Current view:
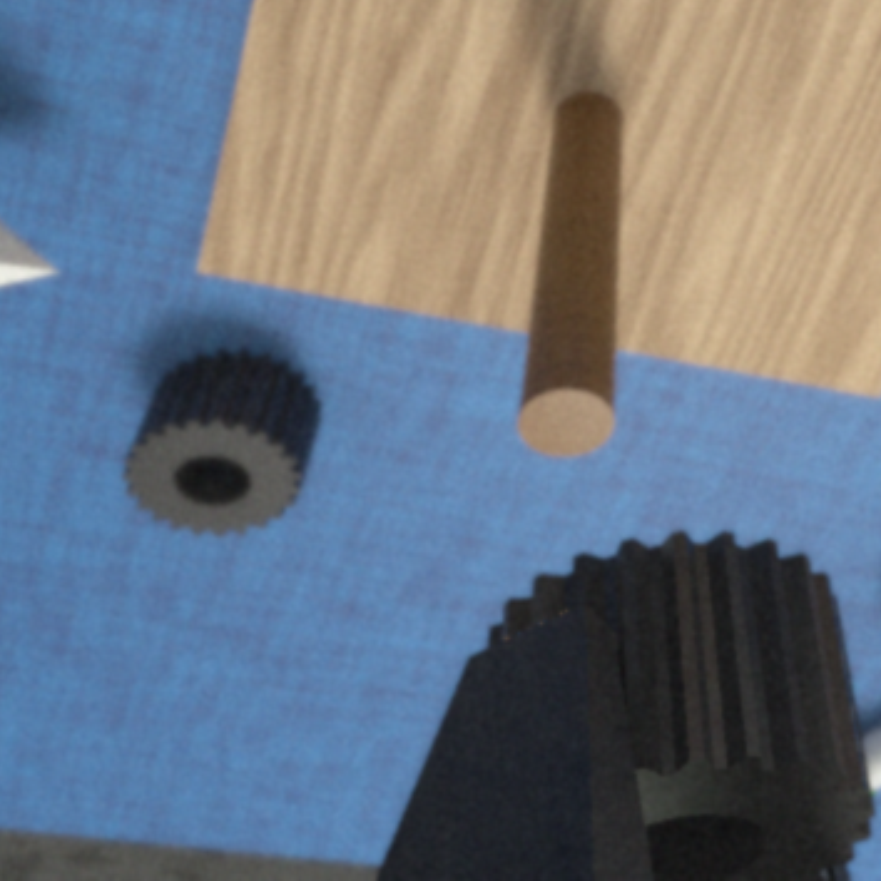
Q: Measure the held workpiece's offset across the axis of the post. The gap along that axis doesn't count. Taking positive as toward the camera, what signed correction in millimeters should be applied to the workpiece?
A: -23.6 mm
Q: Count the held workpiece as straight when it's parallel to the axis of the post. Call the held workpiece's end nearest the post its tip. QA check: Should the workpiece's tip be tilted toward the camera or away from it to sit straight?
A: The tip should be tilted 6° away from the camera.
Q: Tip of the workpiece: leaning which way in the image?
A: Left
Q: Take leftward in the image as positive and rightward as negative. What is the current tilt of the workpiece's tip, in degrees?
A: 4°
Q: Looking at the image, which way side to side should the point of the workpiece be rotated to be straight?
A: Right
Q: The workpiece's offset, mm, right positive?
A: 9.9 mm
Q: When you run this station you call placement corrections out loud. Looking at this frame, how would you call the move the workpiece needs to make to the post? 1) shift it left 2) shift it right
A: 1
